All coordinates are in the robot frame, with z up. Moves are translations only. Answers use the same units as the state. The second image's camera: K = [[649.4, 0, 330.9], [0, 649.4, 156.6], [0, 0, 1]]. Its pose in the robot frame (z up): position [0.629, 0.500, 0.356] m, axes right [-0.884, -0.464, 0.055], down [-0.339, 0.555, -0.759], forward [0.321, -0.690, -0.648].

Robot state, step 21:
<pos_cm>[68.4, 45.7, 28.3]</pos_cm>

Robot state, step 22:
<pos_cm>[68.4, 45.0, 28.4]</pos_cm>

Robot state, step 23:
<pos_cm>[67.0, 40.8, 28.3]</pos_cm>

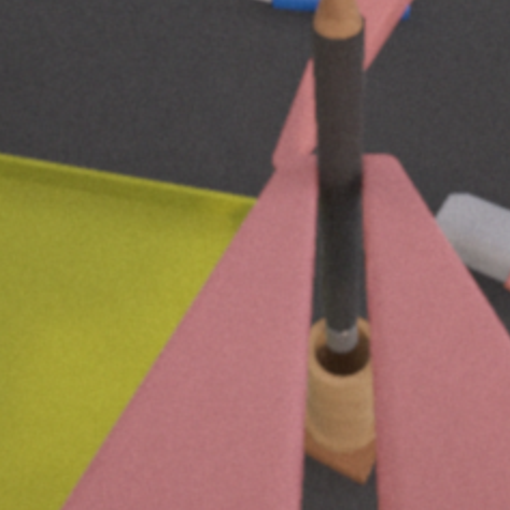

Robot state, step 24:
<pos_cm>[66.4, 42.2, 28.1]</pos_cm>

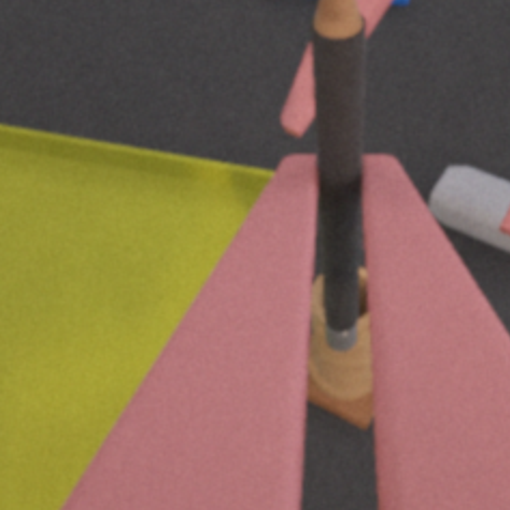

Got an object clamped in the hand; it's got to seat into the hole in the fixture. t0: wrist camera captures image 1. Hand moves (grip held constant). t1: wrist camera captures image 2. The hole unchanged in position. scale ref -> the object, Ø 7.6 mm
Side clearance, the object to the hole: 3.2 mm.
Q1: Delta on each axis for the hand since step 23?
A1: [-0.6, 1.4, -0.2]
